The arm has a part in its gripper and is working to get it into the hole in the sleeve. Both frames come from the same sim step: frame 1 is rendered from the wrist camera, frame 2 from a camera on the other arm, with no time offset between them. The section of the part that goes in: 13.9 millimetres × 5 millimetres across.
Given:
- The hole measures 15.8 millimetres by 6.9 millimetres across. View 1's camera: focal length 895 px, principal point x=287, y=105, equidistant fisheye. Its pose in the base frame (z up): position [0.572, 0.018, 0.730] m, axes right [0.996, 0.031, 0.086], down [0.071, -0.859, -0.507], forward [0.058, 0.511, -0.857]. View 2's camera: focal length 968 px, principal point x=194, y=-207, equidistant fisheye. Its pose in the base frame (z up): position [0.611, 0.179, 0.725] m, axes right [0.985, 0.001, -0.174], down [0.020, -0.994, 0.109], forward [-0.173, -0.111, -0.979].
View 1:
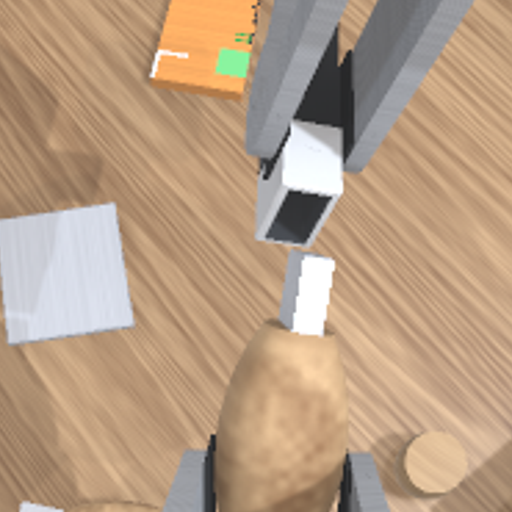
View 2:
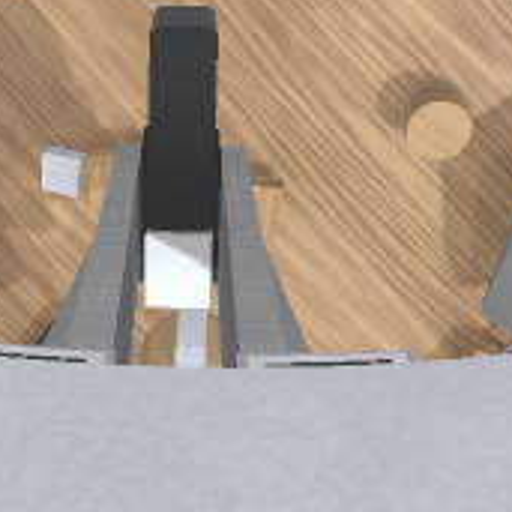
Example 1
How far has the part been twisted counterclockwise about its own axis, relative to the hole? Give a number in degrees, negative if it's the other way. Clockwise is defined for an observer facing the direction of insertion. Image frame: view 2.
2
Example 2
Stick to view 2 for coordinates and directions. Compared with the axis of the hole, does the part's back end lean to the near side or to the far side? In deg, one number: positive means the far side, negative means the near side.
34
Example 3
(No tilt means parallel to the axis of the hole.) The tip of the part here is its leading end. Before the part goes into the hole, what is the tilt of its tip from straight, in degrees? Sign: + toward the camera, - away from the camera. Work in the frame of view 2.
+34°
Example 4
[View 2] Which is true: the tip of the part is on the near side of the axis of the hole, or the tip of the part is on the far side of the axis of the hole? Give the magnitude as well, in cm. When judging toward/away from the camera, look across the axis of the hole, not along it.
far side, 0.05 cm
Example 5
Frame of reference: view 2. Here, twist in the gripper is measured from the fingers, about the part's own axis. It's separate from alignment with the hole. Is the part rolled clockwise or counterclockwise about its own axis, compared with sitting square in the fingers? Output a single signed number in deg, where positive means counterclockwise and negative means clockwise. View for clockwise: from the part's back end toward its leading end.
-10
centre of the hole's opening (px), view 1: x=297, y=218
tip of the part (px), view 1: x=311, y=254
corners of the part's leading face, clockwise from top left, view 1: x=290, y=249, x=316, y=253, x=333, y=259, x=305, y=255
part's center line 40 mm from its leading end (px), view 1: x=273, y=477
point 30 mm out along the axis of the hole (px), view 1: x=294, y=379
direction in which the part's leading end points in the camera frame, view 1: [0.16, -0.98, 0.11]
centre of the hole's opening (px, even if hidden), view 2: x=177, y=282
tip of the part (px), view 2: x=192, y=314
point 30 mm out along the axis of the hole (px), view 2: x=174, y=421
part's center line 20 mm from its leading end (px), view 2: x=190, y=360
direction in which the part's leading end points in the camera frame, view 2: [0.02, -0.85, -0.52]
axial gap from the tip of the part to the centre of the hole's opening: 0.65 cm
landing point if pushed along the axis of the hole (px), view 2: x=193, y=282
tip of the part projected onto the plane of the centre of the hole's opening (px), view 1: x=311, y=222
